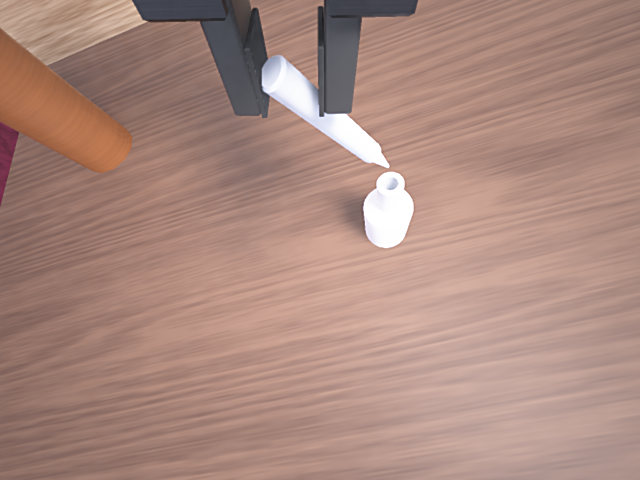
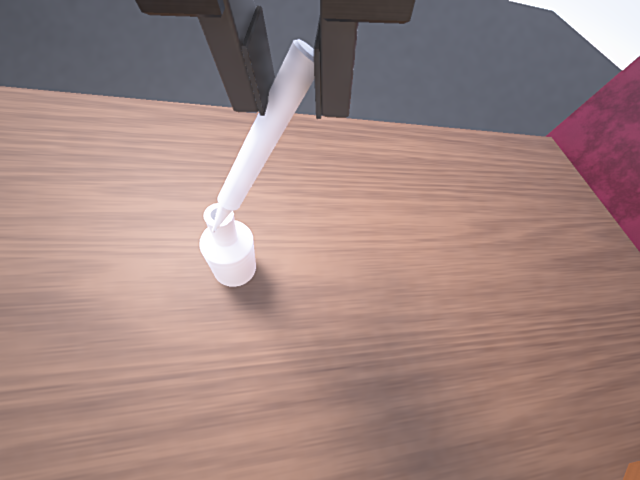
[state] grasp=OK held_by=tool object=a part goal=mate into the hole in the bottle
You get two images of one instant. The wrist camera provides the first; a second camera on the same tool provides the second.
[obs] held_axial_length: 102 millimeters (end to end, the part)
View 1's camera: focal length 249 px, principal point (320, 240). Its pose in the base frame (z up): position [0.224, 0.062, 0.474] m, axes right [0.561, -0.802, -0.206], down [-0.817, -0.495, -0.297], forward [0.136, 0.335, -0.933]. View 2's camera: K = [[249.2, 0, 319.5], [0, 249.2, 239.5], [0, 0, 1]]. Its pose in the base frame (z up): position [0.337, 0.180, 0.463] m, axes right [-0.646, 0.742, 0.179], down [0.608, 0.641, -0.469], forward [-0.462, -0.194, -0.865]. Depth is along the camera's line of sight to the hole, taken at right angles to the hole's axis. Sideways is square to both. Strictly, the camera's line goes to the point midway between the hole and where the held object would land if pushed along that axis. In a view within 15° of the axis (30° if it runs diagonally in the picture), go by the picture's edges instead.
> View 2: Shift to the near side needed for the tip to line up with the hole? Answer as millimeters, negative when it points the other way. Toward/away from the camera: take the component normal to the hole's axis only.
-10.7

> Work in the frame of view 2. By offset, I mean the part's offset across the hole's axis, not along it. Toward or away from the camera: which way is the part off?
Toward the camera

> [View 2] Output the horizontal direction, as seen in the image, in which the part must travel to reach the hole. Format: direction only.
right
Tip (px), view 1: (387, 166)
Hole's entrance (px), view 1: (390, 183)
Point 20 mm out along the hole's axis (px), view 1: (392, 164)
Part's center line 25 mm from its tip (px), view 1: (372, 153)
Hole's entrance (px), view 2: (218, 214)
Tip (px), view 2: (213, 231)
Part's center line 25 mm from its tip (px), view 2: (228, 203)
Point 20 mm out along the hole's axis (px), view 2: (212, 193)
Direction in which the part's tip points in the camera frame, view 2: [-0.57, 0.54, 0.62]
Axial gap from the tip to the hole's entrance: 0.5 mm
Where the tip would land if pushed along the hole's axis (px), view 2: (213, 231)
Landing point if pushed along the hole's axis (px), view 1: (387, 166)
